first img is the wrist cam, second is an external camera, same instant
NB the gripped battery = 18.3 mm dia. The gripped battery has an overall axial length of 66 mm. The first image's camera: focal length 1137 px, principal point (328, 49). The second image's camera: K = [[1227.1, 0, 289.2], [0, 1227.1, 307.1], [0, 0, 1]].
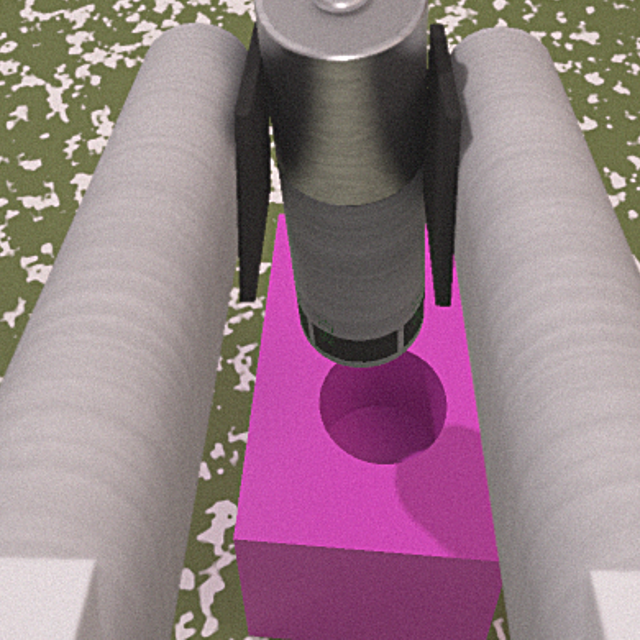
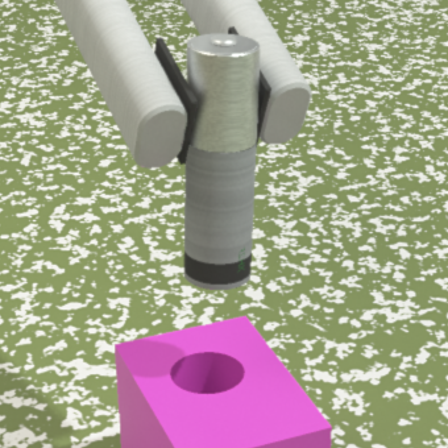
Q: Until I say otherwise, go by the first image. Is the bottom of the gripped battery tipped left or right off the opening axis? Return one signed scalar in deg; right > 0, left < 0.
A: 3

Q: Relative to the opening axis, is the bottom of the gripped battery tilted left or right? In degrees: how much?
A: 3° right

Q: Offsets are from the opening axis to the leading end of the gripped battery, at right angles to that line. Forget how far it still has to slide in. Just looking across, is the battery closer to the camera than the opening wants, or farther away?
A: closer

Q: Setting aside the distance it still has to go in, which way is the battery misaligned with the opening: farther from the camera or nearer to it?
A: Nearer

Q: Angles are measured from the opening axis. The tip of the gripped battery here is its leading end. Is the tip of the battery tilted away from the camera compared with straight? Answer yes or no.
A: yes

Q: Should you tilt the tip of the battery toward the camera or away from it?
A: toward

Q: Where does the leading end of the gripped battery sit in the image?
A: (361, 311)

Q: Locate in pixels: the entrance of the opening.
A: (383, 402)

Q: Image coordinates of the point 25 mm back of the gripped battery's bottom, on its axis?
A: (355, 212)

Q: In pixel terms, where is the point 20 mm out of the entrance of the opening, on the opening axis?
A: (387, 340)

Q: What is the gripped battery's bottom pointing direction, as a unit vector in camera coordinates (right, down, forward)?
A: [0.06, 0.68, 0.73]

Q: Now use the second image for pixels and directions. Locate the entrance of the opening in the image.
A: (207, 372)

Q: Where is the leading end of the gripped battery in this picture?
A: (217, 275)

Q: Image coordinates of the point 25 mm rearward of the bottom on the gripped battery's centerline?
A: (219, 191)

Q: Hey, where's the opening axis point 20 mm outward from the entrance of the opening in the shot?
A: (206, 312)

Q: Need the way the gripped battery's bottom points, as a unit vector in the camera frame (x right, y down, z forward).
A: [-0.05, 0.87, 0.48]

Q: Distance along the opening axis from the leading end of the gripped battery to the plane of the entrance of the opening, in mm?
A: 30.3 mm

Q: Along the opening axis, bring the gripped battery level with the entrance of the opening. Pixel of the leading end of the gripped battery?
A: (218, 366)

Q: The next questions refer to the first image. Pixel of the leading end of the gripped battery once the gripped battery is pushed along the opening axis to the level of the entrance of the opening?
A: (358, 409)

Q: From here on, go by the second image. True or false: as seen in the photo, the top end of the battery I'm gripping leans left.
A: False

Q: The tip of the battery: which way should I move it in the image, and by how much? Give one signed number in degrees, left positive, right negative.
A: -2°
